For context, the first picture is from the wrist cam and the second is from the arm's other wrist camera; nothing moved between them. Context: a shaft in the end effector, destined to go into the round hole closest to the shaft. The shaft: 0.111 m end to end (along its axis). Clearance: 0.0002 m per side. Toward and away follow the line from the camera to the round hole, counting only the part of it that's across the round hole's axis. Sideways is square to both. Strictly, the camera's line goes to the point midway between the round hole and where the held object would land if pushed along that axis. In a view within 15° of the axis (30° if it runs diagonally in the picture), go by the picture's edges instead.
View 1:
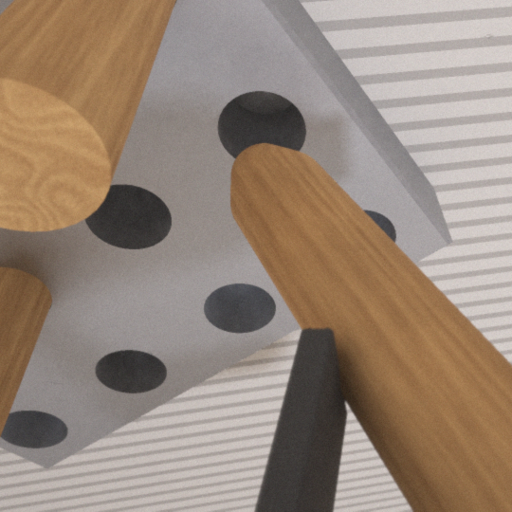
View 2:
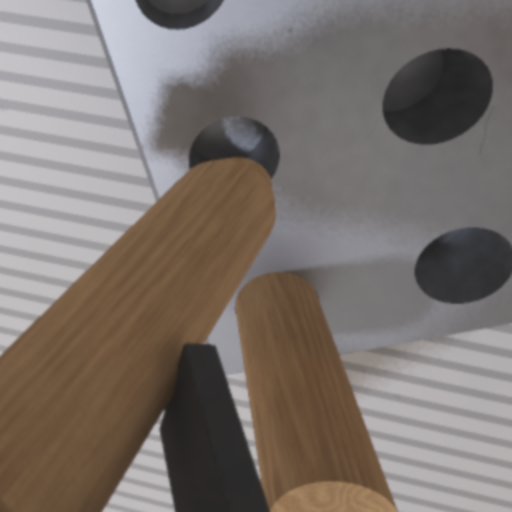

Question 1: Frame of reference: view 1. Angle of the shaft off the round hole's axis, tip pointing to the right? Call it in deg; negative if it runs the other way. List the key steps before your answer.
Tip at (261, 172)
50 mm back along its center line: (344, 279)
If it were straight, that would be at (258, 317)
The difference has a component of 84.5 px to the right
At about 5.39 px/mm, that's 84.5 / 5.39 = 15.7 mm
Its rear end leans asin(15.7 / 50) = 18° that way, so its tip points to the left
So: -18

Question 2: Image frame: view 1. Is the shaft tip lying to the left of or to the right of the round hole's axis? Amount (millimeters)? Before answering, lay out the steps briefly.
Tip at (261, 172), round hole at (262, 130)
Gap along the axis ≈ 20.8 mm
Pushed straight in, it lands at (262, 130)
Its miss has a component of 0.1 px to the right
Scale that way ≈ 3.77 px/mm
Offset = 0.1 / 3.77 = 0.0 mm
So: 0.0 mm

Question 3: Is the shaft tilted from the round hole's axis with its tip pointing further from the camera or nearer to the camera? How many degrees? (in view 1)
9° further
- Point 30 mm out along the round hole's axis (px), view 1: (260, 193)
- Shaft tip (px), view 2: (239, 187)
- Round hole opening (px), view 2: (233, 159)
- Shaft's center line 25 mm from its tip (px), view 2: (206, 229)
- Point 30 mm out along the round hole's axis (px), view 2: (243, 201)
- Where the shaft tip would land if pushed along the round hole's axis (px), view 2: (233, 159)
